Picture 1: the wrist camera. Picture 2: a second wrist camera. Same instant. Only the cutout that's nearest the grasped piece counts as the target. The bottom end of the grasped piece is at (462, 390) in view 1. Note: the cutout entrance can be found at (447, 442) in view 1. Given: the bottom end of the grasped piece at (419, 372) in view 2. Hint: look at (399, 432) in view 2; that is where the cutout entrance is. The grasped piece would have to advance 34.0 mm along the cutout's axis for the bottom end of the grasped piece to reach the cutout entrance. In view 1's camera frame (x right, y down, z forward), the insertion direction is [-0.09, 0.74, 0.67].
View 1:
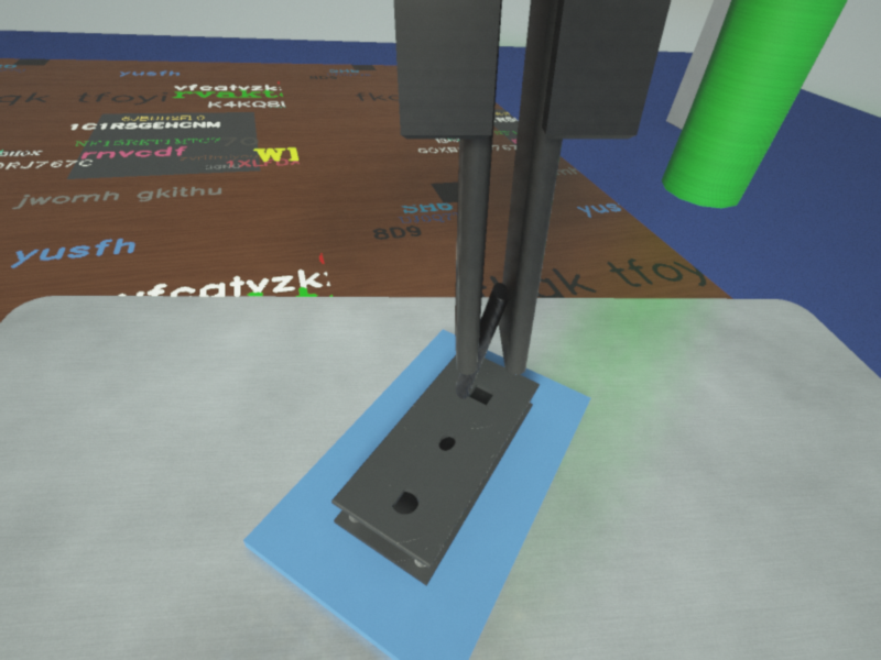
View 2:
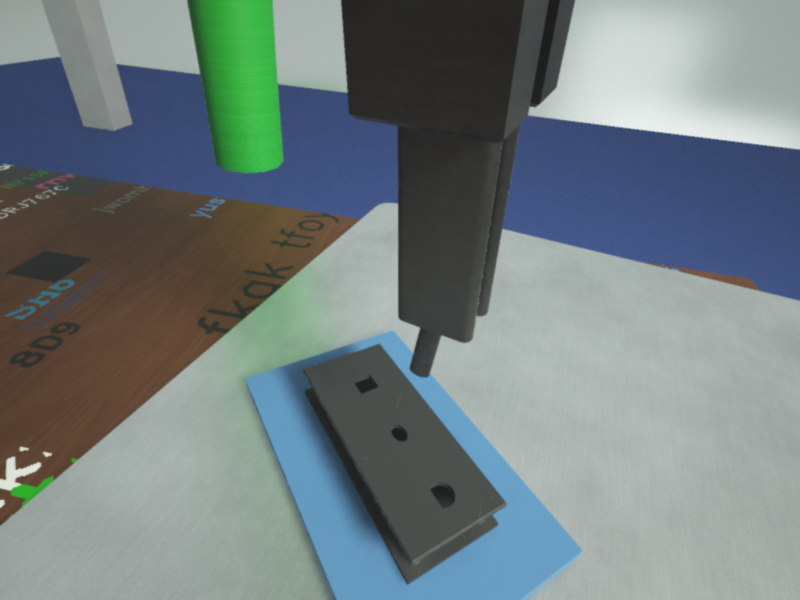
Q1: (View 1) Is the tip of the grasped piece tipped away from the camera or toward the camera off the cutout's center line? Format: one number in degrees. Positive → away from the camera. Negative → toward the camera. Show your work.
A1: Tip at (462, 390)
30 mm back along its center line: (488, 324)
If it were straight, that would be at (475, 318)
The difference has a component of 2.7 px toward the camera
At about 2.34 px/mm, that's 2.7 / 2.34 = 1.2 mm
Its rear end leans asin(1.2 / 30) = 2° that way, so its tip points away from the camera
So: 2
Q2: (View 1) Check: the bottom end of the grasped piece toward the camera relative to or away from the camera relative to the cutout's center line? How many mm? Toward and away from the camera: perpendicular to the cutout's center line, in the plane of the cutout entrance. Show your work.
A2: View 1: tip at (462, 390), cutout at (447, 442)
View 2: tip at (419, 372), cutout at (399, 432)
Let g be the gap along the axis, d the offset away from view 1's camera, and s the offset to the right in view 1
s ≈ 1.8 mm
In view 1 it looks 16.6 mm out along the axis: 0.58 g + 0.82 d - 0.01 s = 16.6
In view 2 it looks 4.0 mm across the axis (right is positive): -0.85 d + 0.52 s = 4.0
Solving: g = 33.7 mm, d = -3.6 mm
So: toward, 3.6 mm
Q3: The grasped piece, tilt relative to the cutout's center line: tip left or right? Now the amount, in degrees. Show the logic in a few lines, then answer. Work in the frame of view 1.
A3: Tip at (462, 390)
30 mm back along its center line: (488, 324)
If it were straight, that would be at (475, 318)
The difference has a component of 13.9 px right
At about 3.65 px/mm, that's 13.9 / 3.65 = 3.8 mm
Its rear end leans asin(3.8 / 30) = 7° that way, so its tip points left
So: left, 7°
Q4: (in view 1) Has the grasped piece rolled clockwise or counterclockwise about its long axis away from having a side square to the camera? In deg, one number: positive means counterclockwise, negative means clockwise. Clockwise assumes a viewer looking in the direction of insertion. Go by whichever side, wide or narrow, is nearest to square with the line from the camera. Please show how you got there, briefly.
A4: Across its tip, its midline runs from (454, 389) to (469, 391)
Square to the camera, that would run from (455, 387) to (468, 392)
So it's rolled about 18° counterclockwise
So: 18
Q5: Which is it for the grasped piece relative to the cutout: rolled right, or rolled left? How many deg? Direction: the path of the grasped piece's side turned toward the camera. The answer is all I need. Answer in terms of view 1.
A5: right, 31°
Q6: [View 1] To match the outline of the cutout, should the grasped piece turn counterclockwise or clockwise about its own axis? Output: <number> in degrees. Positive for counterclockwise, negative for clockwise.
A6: -31
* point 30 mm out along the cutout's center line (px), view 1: (456, 389)
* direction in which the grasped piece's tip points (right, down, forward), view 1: [-0.21, 0.69, 0.70]
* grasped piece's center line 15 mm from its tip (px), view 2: (429, 336)
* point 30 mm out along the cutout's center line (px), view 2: (406, 378)
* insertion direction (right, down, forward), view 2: [-0.08, 0.81, 0.59]
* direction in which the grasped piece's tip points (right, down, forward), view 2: [-0.19, 0.84, 0.51]
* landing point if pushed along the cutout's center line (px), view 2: (409, 435)
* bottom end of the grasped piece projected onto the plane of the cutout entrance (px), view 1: (450, 450)
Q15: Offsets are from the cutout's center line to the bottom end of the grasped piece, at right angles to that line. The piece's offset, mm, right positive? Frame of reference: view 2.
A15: 4.0 mm
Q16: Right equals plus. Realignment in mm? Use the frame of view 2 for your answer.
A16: -4.0 mm
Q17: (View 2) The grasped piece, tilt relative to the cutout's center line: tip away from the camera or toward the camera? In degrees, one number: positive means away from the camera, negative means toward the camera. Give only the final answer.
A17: -5
